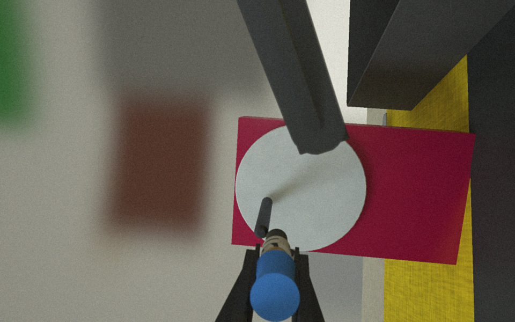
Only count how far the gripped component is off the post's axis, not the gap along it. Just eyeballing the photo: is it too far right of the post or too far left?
It's too far right.
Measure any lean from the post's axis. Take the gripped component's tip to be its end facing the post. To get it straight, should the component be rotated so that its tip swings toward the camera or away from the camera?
Toward the camera
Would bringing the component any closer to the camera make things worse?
No
